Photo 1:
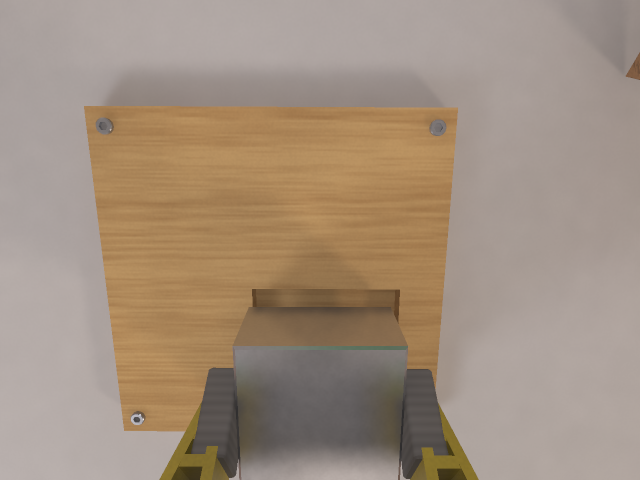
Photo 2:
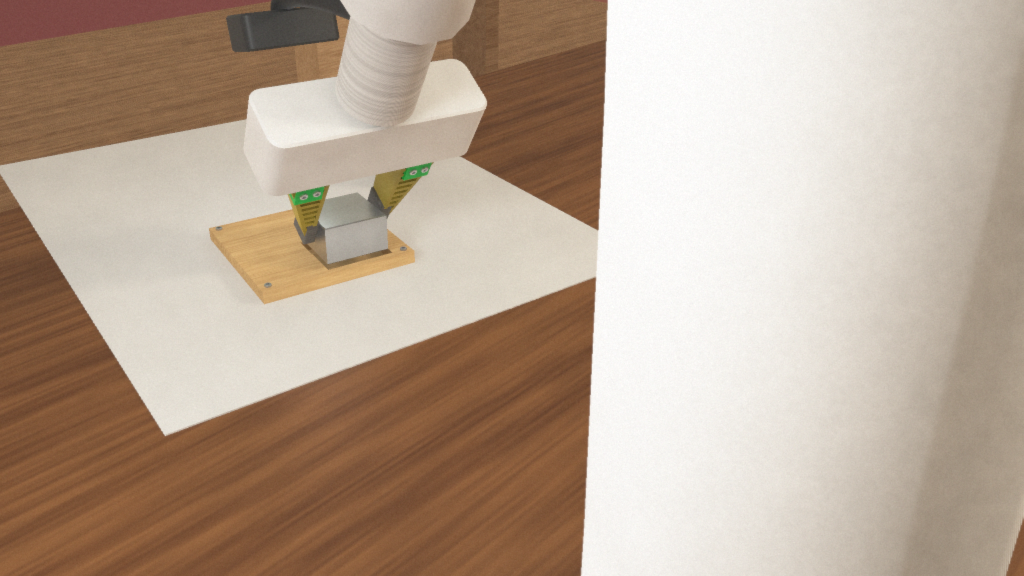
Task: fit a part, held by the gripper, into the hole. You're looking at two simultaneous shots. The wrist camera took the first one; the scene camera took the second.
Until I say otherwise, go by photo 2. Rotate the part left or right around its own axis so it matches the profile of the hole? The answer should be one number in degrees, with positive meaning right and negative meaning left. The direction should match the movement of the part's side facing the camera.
0
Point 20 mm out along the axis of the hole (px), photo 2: (343, 220)
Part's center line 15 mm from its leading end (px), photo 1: (319, 398)
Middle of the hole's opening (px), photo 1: (325, 356)
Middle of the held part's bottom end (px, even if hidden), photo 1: (319, 369)
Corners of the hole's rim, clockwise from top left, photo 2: (300, 242), (362, 227), (392, 252), (328, 269)
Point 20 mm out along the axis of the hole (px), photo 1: (326, 393)
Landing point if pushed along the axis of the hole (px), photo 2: (344, 249)

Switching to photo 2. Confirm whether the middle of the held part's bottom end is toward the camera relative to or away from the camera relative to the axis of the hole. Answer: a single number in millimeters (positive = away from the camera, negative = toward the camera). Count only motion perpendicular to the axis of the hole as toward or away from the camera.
-3

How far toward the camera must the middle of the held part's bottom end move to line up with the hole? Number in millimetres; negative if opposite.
-3
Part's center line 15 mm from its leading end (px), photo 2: (343, 224)
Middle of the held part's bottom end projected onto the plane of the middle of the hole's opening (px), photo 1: (319, 362)

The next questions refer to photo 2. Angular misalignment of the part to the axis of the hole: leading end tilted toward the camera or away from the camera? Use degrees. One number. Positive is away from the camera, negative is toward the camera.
0
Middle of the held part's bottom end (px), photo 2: (344, 244)
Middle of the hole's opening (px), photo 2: (346, 247)
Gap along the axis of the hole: 4 mm
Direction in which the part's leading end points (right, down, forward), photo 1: [-0.01, -0.23, 0.97]
